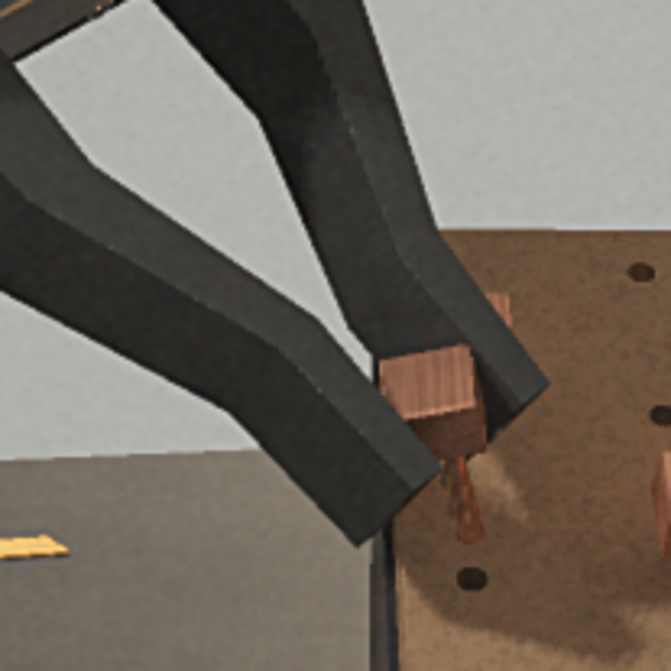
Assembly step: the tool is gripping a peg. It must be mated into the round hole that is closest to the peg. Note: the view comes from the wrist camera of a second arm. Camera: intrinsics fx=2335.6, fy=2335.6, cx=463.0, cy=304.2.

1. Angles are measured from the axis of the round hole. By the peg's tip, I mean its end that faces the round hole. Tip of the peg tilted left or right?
Right

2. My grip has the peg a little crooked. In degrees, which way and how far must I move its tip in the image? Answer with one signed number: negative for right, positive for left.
16°

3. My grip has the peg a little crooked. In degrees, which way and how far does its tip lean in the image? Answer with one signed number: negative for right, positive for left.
-16°

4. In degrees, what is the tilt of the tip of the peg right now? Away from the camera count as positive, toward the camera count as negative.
-3°

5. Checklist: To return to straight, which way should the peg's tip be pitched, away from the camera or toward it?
The tip should be pitched 3° away from the camera.
